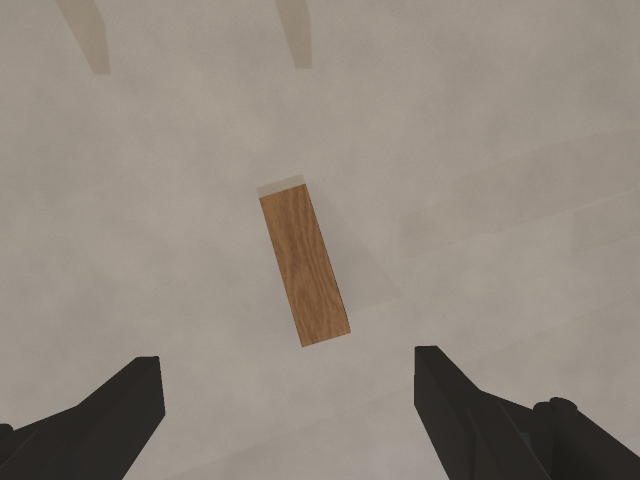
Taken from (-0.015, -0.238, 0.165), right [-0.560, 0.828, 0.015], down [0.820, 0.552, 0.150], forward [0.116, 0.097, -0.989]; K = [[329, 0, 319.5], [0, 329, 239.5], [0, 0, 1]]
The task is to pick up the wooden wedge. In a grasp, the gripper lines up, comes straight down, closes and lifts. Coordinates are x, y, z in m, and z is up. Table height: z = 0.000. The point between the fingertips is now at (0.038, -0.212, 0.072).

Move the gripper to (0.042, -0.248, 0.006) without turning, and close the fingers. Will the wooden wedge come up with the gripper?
No
